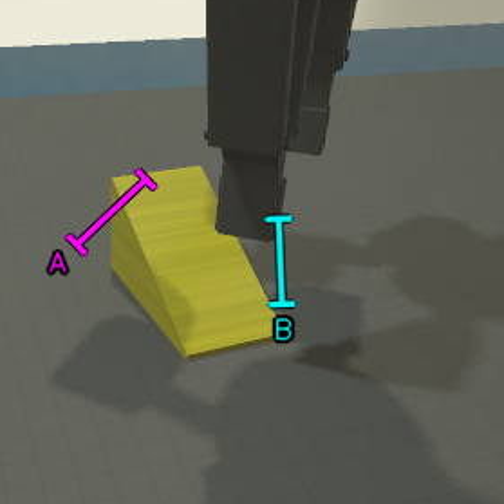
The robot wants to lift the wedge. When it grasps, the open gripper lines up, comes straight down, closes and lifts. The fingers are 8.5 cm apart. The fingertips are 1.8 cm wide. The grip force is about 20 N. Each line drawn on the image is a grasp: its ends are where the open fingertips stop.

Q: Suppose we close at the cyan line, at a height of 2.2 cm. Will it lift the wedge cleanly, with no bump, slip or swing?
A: No
